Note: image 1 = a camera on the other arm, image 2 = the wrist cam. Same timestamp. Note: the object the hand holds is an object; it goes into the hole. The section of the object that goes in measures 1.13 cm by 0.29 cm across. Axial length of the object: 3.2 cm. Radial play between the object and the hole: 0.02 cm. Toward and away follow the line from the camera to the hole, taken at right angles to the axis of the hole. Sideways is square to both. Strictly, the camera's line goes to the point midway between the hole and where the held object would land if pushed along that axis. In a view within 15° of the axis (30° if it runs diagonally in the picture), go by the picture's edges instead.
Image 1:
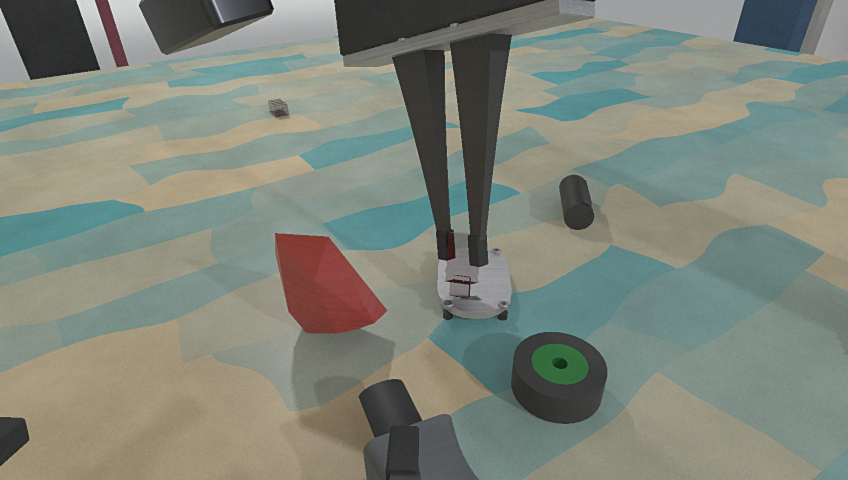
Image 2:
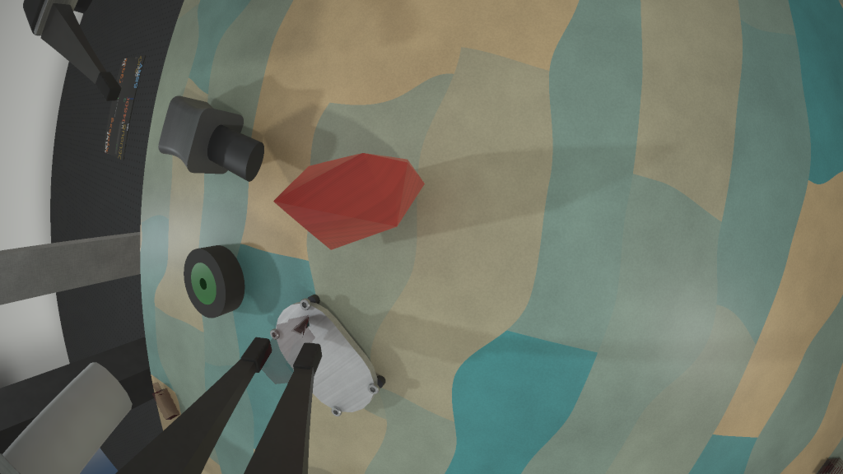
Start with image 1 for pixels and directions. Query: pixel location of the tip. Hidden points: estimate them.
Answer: (460, 296)
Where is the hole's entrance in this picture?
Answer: (468, 297)
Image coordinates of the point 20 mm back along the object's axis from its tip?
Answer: (463, 257)
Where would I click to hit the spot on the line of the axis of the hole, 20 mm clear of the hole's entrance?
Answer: (469, 265)
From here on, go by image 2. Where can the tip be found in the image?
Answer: (300, 319)
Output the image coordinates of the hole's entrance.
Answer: (302, 326)
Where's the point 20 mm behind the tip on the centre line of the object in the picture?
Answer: (288, 352)
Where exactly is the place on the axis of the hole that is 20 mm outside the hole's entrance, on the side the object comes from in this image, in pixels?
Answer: (274, 342)
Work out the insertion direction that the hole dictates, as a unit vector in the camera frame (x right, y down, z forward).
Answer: [0.29, -0.09, 0.95]
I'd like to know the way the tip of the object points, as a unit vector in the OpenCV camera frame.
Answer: [0.00, -0.48, 0.88]
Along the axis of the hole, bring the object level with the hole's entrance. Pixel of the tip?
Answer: (303, 317)
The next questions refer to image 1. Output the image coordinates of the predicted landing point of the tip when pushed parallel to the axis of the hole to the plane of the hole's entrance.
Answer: (460, 300)
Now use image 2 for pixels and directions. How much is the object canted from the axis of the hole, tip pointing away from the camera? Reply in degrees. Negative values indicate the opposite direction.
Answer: 1
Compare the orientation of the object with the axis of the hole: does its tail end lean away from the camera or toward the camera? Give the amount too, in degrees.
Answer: toward, 1 deg
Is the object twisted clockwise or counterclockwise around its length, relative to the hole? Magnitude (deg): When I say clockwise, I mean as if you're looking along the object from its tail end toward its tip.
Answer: clockwise, 27 deg
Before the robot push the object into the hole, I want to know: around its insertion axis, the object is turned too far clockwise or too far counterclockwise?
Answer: Too far clockwise
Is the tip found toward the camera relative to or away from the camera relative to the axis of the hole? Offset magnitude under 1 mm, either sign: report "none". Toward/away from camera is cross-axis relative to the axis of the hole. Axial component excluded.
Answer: toward
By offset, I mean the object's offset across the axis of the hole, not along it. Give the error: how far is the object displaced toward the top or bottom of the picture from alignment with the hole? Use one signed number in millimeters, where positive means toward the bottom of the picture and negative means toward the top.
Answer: -3 mm
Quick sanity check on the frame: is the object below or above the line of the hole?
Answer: Above
